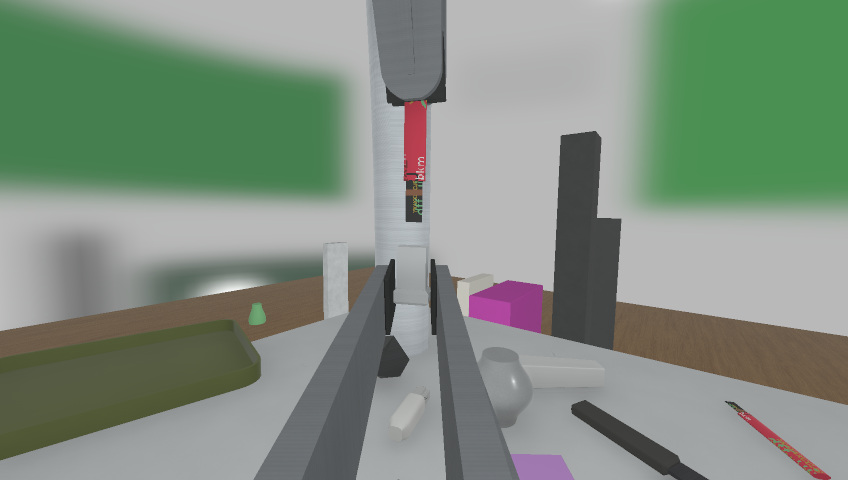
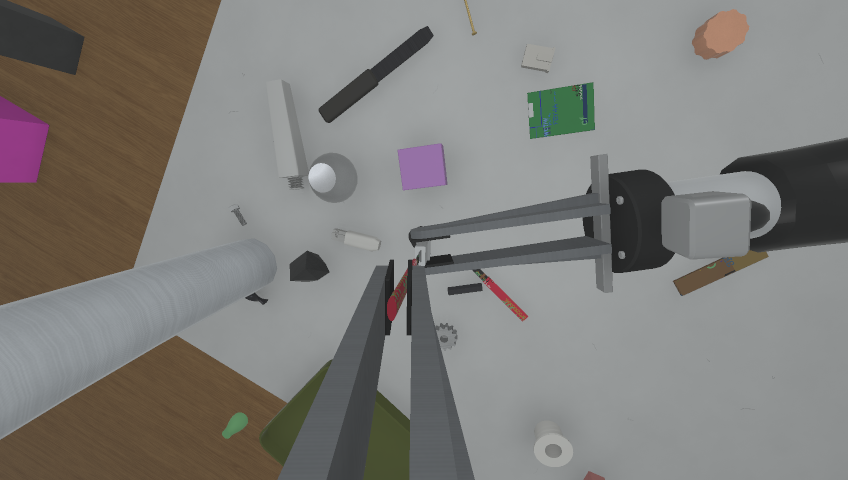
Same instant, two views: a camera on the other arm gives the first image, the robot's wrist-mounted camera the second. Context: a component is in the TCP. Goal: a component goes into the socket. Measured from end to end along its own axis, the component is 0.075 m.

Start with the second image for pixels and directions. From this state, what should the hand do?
It's lined up and straight, so guide it straight in.
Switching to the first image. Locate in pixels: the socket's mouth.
(412, 246)
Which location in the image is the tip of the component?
(413, 222)
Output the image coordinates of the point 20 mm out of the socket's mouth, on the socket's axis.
(413, 197)
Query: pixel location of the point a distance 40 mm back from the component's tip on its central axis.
(415, 120)
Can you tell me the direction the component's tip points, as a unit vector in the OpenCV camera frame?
[-0.02, 0.99, 0.13]
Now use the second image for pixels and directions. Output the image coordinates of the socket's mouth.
(420, 256)
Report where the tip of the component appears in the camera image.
(417, 259)
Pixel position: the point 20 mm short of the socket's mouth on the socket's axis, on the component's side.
(416, 264)
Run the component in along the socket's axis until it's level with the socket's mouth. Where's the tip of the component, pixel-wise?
(419, 255)
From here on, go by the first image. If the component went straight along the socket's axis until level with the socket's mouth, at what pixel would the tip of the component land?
(413, 246)
